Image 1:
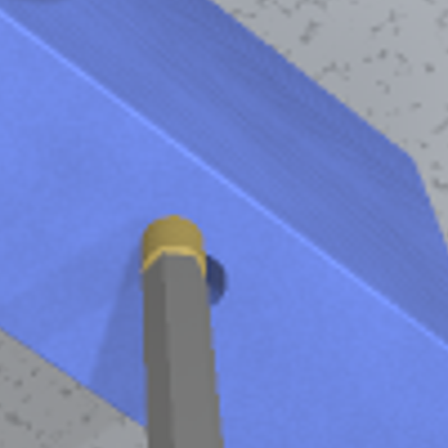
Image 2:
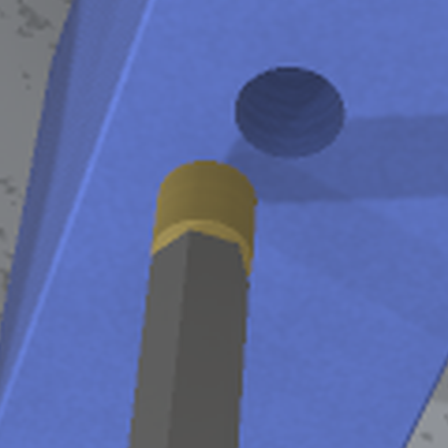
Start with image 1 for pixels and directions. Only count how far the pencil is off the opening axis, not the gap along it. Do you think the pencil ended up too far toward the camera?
Yes
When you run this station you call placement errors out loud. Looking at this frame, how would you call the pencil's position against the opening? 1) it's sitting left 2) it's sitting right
1
